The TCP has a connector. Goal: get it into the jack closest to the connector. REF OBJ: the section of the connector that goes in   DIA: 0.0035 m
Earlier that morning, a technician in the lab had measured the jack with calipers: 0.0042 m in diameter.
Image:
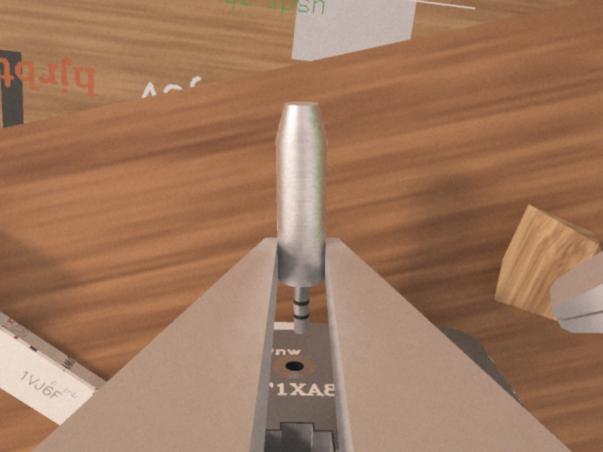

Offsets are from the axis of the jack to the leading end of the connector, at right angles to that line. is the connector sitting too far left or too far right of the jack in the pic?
too far right
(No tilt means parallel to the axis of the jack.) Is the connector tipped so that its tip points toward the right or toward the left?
Its tip points toward the right.
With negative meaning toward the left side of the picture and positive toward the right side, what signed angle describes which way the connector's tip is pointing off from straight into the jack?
+3°
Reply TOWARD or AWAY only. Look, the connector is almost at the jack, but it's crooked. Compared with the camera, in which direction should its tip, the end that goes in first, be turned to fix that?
TOWARD
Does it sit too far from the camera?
Yes.
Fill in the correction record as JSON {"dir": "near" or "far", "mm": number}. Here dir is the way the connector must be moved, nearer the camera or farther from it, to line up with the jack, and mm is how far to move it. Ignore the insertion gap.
{"dir": "near", "mm": 6}
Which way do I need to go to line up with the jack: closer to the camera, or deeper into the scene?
Closer to the camera.
